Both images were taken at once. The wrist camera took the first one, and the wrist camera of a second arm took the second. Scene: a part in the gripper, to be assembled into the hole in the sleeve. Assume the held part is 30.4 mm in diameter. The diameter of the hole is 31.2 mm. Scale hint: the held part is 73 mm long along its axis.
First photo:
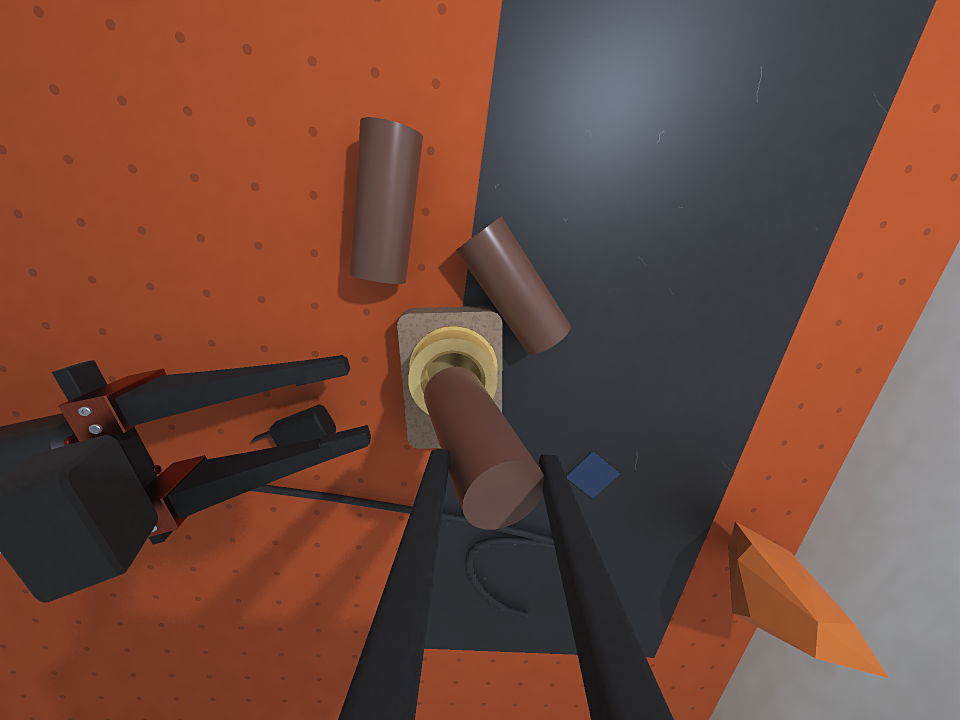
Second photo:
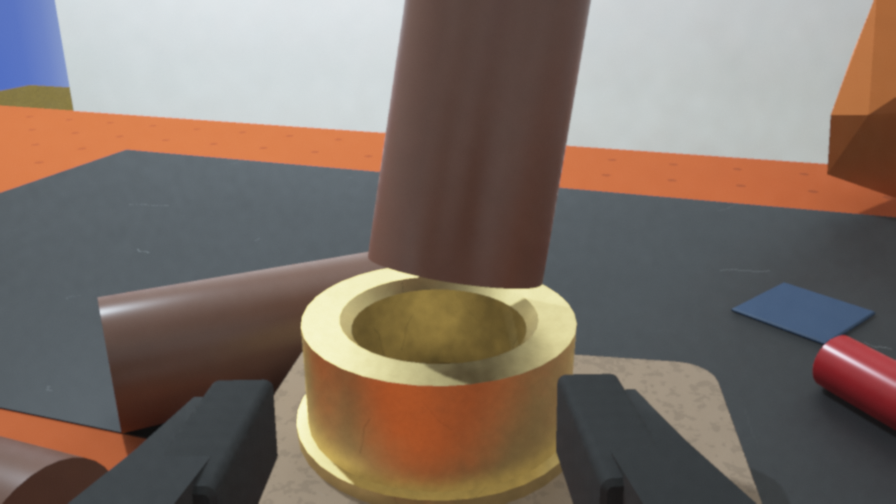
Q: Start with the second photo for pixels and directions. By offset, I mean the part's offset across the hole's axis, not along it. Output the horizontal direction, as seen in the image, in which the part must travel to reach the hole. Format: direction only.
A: left
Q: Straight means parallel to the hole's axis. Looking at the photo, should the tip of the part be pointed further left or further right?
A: It should be pointed further right.
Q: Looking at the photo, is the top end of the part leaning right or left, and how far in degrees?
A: Right, 8.5°
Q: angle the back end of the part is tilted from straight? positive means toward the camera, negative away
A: -14.0°
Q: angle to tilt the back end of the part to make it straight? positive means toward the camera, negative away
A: +14.0°
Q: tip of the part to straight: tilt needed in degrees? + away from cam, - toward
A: +14.0°
